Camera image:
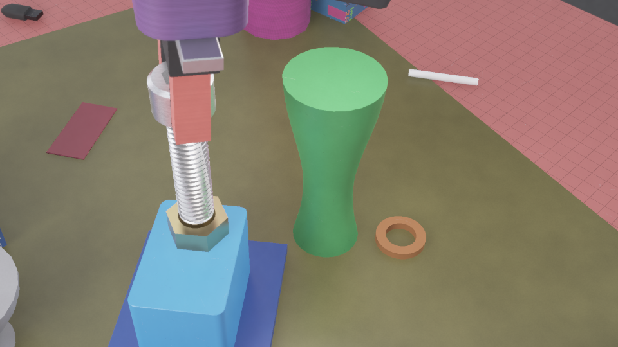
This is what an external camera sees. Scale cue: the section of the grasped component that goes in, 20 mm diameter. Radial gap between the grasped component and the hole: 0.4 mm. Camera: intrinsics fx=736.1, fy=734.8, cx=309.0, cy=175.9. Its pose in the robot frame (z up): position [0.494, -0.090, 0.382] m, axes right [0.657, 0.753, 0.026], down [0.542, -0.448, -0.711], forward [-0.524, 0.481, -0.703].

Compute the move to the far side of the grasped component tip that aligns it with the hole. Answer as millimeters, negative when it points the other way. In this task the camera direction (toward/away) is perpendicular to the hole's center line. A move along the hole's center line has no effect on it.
0.0

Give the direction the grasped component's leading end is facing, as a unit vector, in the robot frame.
[0.00, 0.00, -1.00]

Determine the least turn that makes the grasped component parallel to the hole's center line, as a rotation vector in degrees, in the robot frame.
[0, 0, 0]

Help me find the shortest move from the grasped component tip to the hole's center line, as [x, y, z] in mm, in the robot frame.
[0.0, 0.0, 0.0]

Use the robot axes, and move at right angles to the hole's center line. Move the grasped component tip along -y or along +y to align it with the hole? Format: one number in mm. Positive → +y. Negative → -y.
0.0
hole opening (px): (196, 214)
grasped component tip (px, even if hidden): (196, 212)
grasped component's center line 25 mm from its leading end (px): (192, 180)
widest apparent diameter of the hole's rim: 38 px
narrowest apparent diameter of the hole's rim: 27 px
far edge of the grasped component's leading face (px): (195, 200)
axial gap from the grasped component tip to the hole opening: 1.7 mm
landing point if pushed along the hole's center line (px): (196, 214)
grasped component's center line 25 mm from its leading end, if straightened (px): (192, 180)
